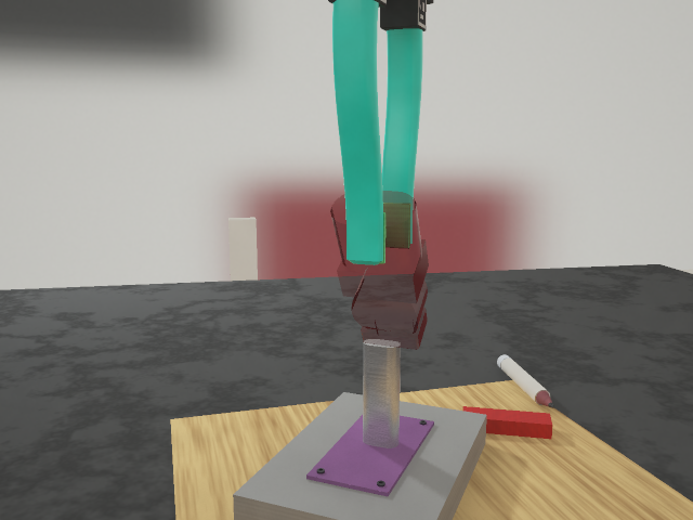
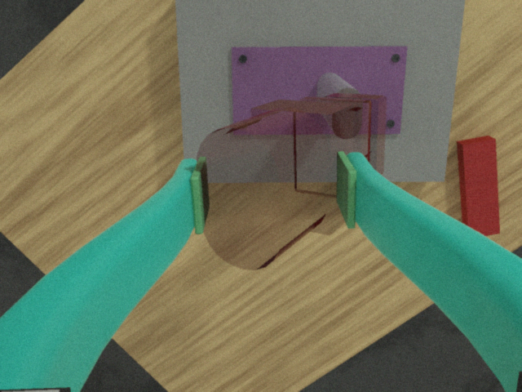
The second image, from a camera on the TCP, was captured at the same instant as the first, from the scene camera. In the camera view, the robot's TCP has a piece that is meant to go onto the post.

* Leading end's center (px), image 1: (395, 331)
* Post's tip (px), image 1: (381, 343)
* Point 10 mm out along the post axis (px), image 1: (381, 325)
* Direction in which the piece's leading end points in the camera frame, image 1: [0.17, 0.74, 0.65]
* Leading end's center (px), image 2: (358, 133)
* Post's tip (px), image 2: (347, 113)
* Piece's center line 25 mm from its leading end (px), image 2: (331, 148)
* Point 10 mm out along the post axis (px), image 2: (351, 118)
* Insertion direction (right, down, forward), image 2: [-0.01, -0.33, 0.94]
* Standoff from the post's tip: 7 mm
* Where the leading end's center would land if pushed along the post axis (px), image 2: (355, 130)
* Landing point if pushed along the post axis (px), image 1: (395, 342)
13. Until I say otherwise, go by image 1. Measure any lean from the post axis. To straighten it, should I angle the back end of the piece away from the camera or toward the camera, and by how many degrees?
Away from the camera, 31 degrees
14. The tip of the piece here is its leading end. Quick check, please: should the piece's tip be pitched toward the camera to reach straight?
Yes
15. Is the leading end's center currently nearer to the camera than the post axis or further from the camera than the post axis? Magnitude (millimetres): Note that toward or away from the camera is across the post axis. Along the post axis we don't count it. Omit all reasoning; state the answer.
Further, 1 mm
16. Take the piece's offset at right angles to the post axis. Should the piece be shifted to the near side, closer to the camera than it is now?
Yes
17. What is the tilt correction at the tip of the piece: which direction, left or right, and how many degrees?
Left, 8°
